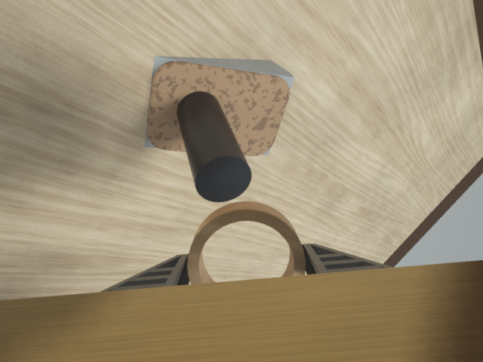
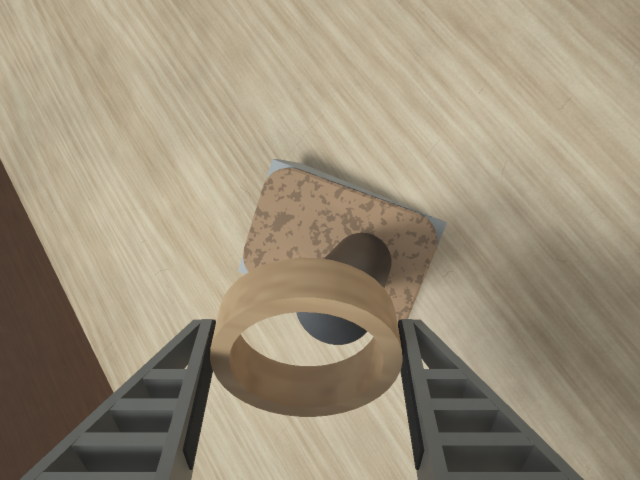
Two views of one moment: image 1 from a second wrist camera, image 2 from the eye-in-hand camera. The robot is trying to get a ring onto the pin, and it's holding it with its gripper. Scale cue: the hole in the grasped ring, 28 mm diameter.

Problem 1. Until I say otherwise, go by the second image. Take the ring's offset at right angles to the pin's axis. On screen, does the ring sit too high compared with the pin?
Yes
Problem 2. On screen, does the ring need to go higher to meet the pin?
No
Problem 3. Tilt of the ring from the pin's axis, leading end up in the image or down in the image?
Up
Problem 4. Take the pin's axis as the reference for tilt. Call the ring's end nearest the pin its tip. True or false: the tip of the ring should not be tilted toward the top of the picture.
True
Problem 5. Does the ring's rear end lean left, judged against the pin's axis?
No
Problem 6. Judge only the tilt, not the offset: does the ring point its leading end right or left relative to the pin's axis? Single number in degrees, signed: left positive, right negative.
11
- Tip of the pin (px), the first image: [223, 180]
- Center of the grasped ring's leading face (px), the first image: [246, 253]
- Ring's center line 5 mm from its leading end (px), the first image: [246, 259]
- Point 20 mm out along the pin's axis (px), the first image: [237, 216]
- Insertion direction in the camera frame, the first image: [-0.26, -0.61, 0.75]
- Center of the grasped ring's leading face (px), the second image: [307, 322]
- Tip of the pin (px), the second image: [334, 305]
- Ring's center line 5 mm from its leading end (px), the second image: [307, 342]
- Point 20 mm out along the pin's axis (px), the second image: [318, 332]
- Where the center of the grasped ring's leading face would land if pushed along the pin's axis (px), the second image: [336, 283]
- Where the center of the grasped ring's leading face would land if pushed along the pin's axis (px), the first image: [224, 192]
